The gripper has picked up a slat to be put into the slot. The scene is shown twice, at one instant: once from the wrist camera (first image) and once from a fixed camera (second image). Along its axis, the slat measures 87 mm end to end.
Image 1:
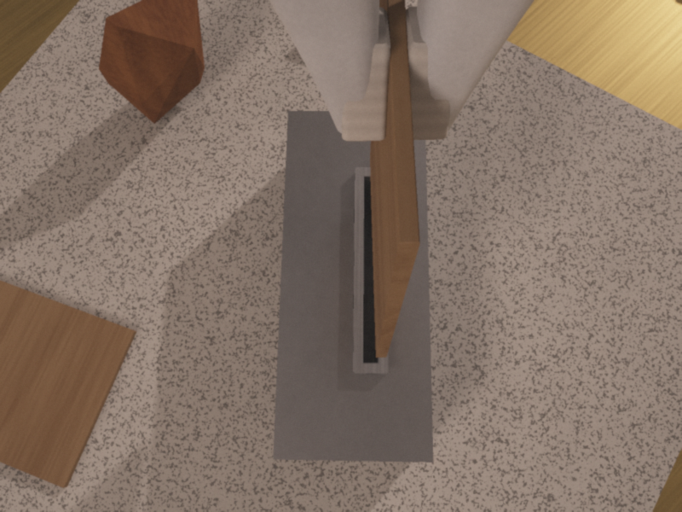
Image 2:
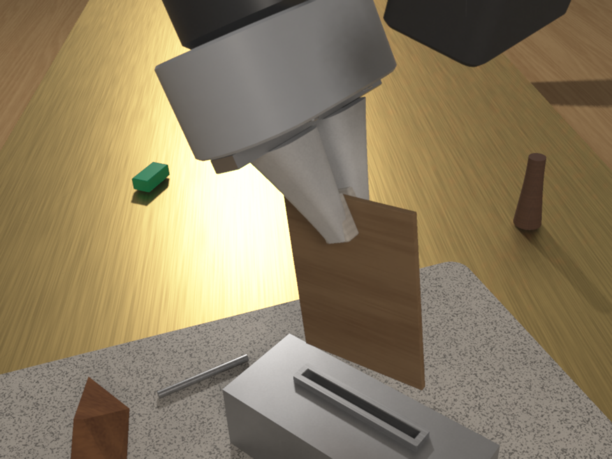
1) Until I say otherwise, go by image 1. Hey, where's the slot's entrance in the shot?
(370, 265)

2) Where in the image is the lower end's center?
(377, 251)

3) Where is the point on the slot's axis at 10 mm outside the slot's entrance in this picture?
(371, 258)

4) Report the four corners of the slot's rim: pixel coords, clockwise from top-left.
(364, 175), (378, 175), (378, 363), (363, 363)

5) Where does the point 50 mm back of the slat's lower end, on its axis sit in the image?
(386, 169)

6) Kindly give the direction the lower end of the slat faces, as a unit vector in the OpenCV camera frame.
[0.02, 0.35, 0.94]

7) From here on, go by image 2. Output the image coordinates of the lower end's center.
(362, 364)

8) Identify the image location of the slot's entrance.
(358, 401)

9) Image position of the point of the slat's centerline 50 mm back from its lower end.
(352, 272)

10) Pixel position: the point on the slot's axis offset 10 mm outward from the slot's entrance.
(358, 386)

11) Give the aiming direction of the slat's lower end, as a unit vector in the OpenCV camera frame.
[0.12, 0.86, 0.50]

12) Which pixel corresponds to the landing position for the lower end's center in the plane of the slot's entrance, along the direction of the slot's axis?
(362, 401)

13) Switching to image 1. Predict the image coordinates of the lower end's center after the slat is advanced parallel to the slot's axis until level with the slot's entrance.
(374, 269)

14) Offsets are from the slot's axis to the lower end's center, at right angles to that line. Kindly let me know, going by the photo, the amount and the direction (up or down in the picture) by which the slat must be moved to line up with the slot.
Up, 1.5 mm

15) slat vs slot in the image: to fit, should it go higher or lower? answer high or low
high

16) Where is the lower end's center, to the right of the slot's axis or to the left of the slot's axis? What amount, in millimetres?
right, 1.2 mm

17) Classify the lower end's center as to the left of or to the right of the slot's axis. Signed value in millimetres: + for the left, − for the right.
-1.2

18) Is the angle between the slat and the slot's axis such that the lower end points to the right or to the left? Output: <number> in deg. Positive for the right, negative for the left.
0

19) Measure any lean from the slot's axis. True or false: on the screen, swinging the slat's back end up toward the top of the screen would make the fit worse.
True

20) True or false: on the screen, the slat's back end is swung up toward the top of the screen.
True

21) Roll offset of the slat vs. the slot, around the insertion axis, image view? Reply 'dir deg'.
ccw 2

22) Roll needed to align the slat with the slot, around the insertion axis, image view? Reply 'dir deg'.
cw 2

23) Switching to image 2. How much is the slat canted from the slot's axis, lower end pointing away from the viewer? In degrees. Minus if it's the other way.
-3

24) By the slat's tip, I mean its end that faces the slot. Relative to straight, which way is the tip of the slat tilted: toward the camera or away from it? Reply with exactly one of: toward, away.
toward
